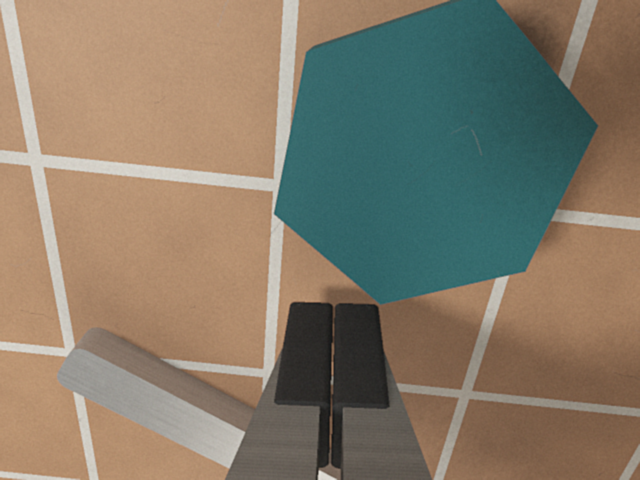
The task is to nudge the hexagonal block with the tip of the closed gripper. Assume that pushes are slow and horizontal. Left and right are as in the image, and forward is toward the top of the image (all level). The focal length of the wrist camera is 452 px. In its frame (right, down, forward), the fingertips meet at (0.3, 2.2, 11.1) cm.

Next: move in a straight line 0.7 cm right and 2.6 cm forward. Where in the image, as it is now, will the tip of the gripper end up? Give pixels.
(368, 237)

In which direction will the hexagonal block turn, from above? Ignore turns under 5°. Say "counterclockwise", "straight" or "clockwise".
straight
